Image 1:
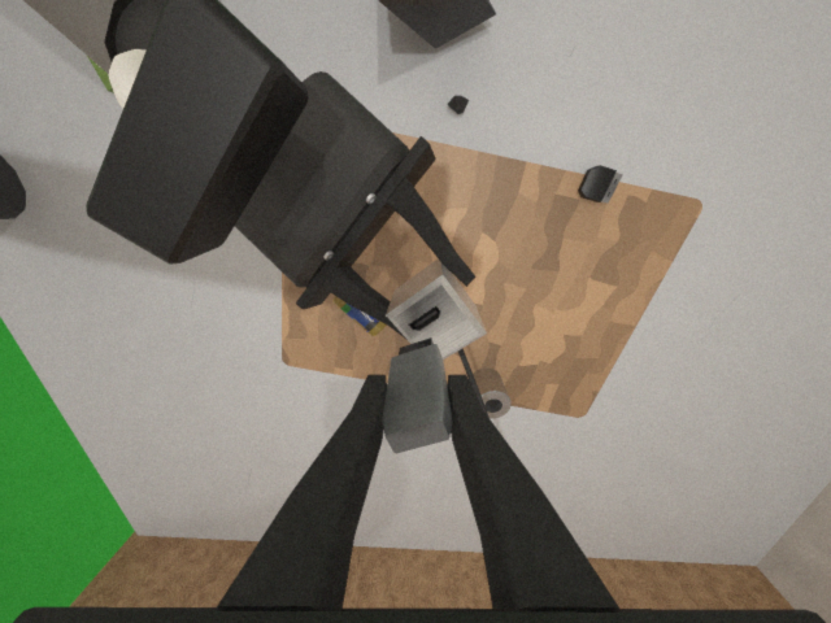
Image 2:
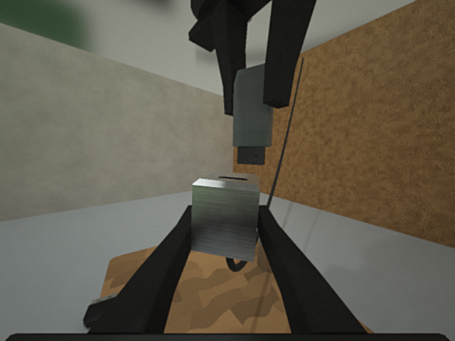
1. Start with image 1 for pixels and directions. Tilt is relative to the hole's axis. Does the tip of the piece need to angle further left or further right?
Further right
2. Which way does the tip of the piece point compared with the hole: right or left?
Left
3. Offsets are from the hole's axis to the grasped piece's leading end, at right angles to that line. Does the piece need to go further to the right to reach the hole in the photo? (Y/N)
Y
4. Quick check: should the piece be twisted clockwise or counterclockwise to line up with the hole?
counterclockwise
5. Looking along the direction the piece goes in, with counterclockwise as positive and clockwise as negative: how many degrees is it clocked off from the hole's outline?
-17°
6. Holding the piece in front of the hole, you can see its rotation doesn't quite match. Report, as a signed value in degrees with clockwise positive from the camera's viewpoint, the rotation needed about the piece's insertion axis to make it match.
-17 degrees
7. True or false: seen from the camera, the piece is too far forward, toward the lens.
False
